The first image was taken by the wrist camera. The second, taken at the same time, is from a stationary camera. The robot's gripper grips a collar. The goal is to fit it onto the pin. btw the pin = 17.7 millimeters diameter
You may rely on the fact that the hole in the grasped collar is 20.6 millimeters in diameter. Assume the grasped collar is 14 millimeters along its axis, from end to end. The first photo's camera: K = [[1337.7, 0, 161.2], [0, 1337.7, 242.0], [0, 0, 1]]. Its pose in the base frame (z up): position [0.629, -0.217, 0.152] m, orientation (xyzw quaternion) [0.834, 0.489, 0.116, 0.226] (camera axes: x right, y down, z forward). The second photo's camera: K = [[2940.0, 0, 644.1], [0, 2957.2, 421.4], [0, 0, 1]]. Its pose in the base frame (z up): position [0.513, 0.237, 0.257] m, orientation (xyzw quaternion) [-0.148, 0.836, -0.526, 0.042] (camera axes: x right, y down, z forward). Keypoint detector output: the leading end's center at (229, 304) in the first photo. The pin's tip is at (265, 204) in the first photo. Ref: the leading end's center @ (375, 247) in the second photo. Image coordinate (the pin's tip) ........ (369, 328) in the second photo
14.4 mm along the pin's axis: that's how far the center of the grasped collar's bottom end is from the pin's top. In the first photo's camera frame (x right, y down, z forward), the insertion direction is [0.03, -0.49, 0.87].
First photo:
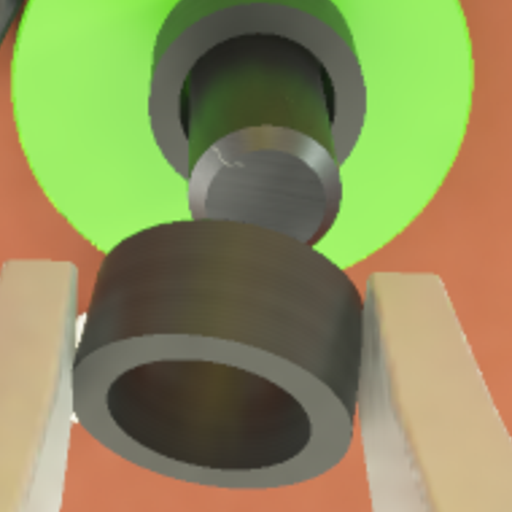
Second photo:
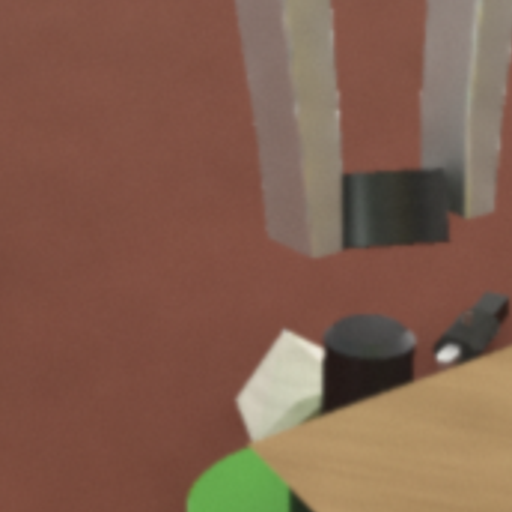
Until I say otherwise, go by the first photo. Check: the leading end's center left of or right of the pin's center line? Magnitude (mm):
5 mm left
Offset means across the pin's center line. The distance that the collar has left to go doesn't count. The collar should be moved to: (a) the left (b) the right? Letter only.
b
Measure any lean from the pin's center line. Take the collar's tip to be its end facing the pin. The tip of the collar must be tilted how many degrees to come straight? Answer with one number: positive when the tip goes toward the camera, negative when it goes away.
-22°
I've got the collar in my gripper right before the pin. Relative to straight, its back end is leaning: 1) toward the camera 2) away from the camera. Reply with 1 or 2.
2
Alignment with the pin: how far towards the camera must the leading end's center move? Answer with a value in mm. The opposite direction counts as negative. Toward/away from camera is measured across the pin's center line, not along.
4
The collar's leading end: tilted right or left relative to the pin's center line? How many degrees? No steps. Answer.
11 degrees right
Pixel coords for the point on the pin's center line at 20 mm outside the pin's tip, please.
(273, 297)
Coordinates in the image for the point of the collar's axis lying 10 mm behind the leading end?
(214, 383)
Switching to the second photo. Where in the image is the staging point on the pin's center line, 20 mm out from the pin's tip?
(374, 232)
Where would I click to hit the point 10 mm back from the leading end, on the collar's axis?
(372, 194)
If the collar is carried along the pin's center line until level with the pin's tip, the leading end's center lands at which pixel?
(372, 315)
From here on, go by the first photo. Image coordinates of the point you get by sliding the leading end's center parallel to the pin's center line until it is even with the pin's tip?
(227, 237)
